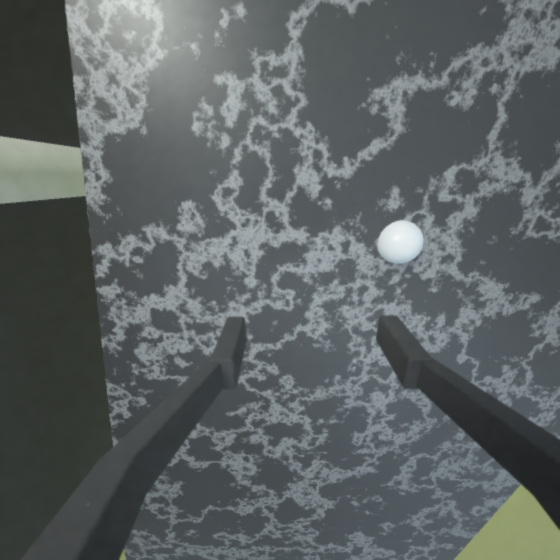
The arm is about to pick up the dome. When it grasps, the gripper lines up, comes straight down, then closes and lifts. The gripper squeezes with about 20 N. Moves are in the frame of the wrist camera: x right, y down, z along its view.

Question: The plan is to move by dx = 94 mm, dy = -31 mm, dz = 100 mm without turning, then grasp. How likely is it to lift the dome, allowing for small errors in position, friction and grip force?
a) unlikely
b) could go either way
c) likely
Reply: a
